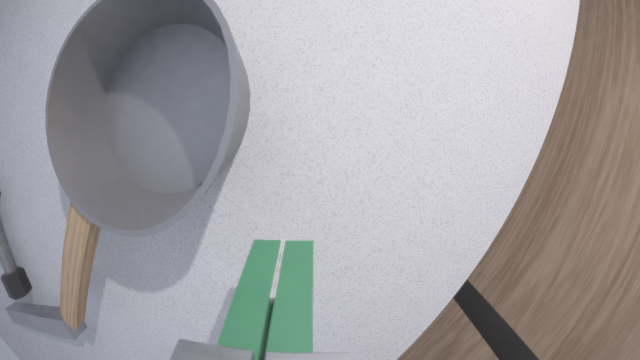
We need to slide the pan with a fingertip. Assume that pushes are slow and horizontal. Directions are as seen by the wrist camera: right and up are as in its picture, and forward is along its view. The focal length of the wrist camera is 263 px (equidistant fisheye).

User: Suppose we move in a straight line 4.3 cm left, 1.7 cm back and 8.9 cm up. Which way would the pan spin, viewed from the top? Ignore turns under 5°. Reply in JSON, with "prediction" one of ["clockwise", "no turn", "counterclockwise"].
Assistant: {"prediction": "counterclockwise"}

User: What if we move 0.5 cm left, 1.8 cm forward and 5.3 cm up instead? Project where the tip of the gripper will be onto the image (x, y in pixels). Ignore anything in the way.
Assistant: (280, 154)

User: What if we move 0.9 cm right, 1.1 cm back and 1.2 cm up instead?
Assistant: (300, 237)

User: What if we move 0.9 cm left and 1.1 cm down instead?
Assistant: (267, 275)
